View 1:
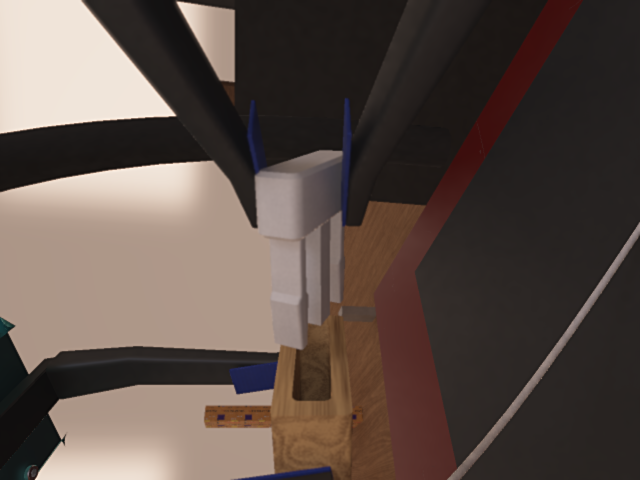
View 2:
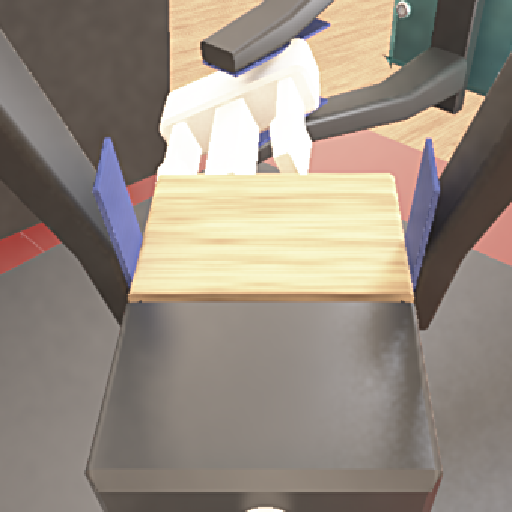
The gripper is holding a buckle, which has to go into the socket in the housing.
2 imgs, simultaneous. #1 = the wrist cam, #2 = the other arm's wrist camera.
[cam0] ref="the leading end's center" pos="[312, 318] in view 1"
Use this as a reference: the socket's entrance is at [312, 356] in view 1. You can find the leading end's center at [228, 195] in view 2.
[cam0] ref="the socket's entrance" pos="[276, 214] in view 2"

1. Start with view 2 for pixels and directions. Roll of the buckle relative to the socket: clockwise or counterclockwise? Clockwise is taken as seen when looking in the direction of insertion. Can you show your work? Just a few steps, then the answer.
Across its leading end, its midline runs from [163, 219] to [297, 169]
Matched to the socket, that would run from [152, 195] to [303, 195]
So it's rolled about 23° clockwise
So: clockwise
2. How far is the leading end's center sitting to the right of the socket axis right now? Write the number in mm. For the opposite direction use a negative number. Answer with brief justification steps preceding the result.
Leading end at [228, 195], socket at [276, 214]
Gap along the axis ≈ 5.5 mm
Pushed straight in, it lands at [226, 213]
Its miss has a component of 50.7 px left
Scale that way ≈ 5.6 px/mm
Offset = 50.7 / 5.6 = 9.1 mm
So: -9.1
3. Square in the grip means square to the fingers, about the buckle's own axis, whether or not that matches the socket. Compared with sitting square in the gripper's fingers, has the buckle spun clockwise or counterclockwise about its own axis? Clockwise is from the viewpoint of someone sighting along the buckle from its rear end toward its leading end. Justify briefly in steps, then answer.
Across its leading end, its midline runs from [163, 219] to [297, 169]
Square in the fingers, that would run from [152, 195] to [303, 195]
So it's rolled about 23° clockwise
So: clockwise
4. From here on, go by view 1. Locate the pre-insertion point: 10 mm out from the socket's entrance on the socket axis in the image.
[312, 321]
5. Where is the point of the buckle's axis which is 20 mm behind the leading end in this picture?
[311, 248]
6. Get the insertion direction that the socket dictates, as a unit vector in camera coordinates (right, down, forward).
[0.02, 0.94, 0.34]
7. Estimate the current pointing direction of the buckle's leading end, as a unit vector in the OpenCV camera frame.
[0.01, 0.94, 0.34]
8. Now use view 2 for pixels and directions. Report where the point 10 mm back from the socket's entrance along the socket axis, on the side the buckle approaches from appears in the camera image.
[278, 182]
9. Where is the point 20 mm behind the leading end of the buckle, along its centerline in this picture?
[235, 137]
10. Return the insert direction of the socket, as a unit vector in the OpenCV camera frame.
[0.00, 0.76, -0.65]
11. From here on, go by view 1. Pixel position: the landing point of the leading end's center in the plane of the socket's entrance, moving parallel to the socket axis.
[312, 336]
